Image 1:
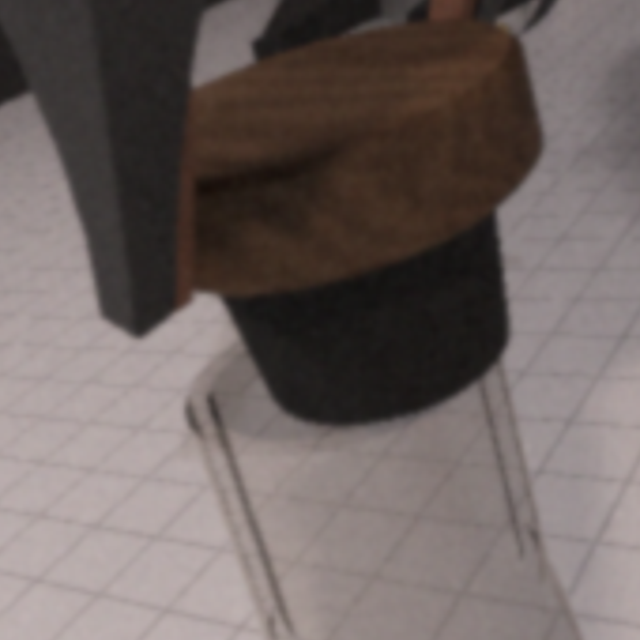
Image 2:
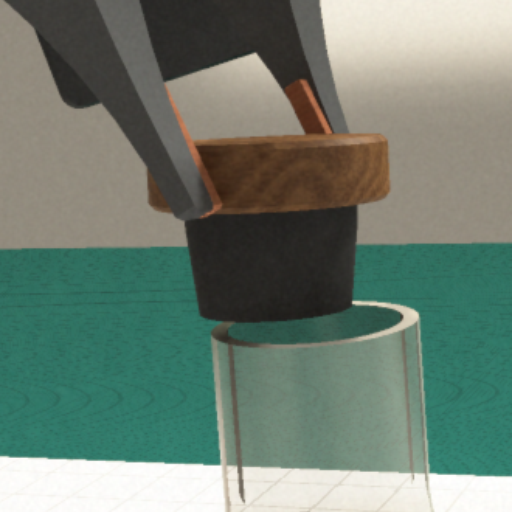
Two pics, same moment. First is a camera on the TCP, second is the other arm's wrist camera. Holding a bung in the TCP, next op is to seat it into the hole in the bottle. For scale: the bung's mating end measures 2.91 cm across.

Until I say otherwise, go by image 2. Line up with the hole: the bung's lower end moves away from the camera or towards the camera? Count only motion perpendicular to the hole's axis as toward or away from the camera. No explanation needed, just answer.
Towards
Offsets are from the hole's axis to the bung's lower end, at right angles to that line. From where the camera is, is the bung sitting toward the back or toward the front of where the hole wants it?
back
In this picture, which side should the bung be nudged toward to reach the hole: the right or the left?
It should be nudged toward the right.
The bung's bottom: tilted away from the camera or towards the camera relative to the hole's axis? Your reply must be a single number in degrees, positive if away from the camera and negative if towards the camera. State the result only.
-2.3
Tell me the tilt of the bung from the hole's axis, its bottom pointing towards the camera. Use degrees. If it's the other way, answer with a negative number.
2.3
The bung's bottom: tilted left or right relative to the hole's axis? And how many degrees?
Left, 1.3°
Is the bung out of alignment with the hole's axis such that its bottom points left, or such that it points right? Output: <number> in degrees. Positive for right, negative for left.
-1.3
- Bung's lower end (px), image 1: [388, 352]
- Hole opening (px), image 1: [338, 363]
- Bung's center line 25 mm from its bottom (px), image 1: [319, 132]
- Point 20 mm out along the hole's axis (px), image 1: [289, 195]
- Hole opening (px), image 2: [315, 323]
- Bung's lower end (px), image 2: [276, 308]
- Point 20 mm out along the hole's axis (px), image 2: [307, 206]
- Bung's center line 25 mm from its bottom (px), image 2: [269, 163]
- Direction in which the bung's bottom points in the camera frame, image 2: [0.04, 1.00, 0.06]
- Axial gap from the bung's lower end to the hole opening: 2.2 mm
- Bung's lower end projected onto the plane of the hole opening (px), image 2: [277, 321]
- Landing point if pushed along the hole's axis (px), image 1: [393, 371]
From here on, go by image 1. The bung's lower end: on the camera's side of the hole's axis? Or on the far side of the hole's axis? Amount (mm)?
Camera's side, 5.2 mm
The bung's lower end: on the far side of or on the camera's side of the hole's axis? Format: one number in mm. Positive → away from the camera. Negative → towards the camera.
-5.2
